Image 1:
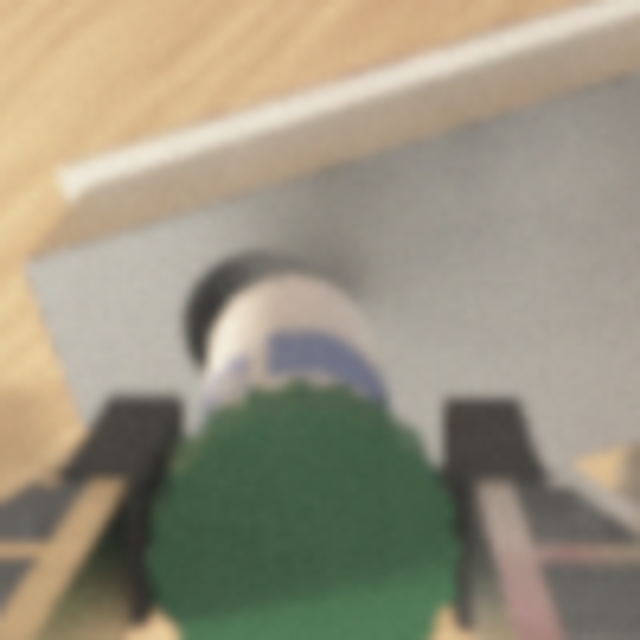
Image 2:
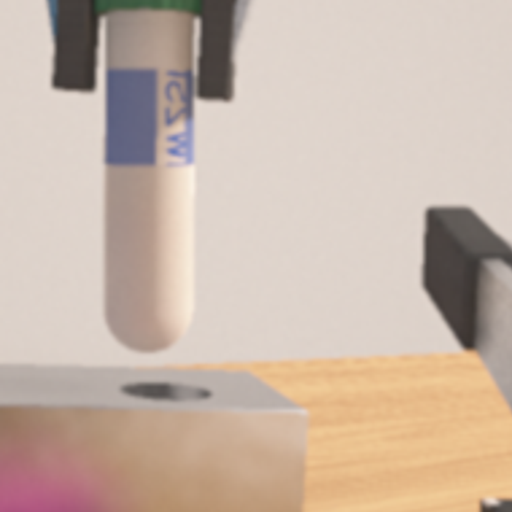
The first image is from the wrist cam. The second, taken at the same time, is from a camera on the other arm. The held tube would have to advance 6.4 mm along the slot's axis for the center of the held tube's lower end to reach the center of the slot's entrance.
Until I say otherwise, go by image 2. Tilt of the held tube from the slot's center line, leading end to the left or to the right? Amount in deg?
right, 3.4°
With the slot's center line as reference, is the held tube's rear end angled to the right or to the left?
left
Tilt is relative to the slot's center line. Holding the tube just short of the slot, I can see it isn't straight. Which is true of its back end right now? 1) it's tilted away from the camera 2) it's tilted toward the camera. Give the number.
2
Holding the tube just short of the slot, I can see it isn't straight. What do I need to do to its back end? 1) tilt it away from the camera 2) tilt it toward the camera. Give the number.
1
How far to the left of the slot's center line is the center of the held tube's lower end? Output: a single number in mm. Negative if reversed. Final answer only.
3.5
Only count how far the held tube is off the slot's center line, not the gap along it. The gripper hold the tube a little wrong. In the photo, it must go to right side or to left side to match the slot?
Right side
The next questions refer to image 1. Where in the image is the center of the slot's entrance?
(260, 326)
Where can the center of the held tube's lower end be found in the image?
(292, 340)
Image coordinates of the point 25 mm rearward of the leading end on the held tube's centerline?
(296, 402)
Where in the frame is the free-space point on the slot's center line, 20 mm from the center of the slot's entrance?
(247, 387)
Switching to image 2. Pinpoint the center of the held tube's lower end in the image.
(147, 351)
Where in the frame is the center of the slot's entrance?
(165, 391)
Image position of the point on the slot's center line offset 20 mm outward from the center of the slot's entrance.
(173, 271)
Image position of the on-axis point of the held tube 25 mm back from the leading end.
(148, 202)
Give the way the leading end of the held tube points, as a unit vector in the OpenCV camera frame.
[-0.01, 1.00, -0.01]
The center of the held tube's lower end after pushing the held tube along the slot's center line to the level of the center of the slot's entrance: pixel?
(144, 390)
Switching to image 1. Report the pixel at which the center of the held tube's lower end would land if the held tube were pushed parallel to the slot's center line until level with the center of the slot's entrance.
(294, 322)
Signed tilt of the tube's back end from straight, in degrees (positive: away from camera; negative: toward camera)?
-4.8°
